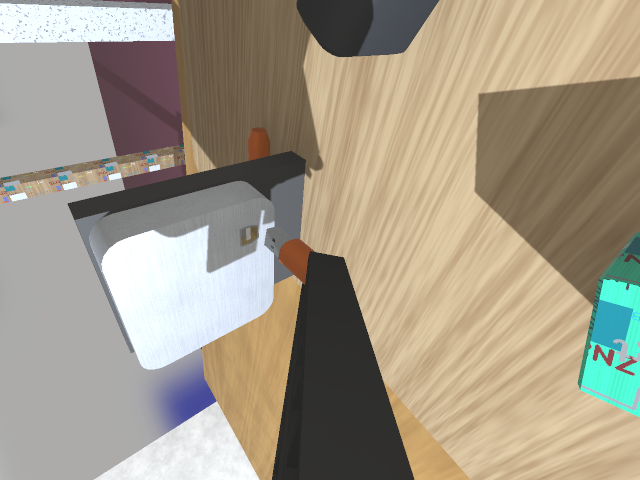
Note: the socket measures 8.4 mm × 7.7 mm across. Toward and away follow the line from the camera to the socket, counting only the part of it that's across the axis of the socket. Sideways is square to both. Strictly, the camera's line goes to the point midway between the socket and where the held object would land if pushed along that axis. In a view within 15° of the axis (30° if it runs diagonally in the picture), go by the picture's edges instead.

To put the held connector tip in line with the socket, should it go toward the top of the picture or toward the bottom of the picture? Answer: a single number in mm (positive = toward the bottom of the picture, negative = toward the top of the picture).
6.8

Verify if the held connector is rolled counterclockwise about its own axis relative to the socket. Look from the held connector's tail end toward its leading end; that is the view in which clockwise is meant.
No

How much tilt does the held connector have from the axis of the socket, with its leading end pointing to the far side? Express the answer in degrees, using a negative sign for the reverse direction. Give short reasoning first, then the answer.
Leading end at (272, 234)
20 mm back along its center line: (302, 260)
If it were straight, that would be at (300, 260)
The difference has a component of 1.1 px to the far side
At about 1.47 px/mm, that's 1.1 / 1.47 = 0.7 mm
Its tail end leans asin(0.7 / 20) = 2° that way, so its leading end points to the near side
Answer: -2

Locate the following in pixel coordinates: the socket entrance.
(249, 234)

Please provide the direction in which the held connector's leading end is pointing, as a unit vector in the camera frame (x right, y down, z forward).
[-0.66, -0.52, 0.54]

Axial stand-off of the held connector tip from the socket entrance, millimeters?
8.9 mm

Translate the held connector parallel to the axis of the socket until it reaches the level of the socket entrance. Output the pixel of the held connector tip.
(260, 224)

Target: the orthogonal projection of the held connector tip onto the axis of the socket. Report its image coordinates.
(260, 245)
